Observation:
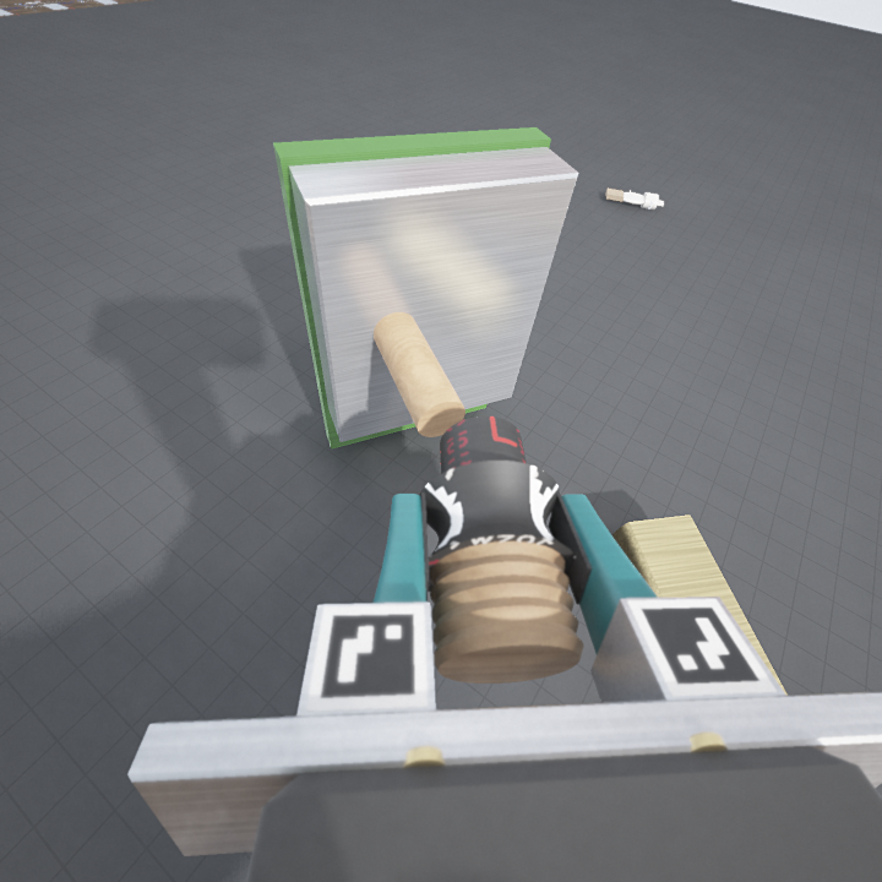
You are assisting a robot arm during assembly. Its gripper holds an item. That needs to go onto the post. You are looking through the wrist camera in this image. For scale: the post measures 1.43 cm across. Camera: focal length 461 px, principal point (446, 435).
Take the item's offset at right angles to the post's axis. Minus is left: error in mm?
6 mm
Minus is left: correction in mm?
-6 mm
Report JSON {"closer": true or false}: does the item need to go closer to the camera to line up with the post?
{"closer": false}
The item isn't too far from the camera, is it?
No, it isn't.
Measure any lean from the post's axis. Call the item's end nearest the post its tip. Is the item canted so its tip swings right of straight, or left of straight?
Right
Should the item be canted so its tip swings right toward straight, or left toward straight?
Left
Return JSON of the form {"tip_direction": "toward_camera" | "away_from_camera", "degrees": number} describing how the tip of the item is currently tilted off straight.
{"tip_direction": "away_from_camera", "degrees": 11}
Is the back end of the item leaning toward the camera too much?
Yes
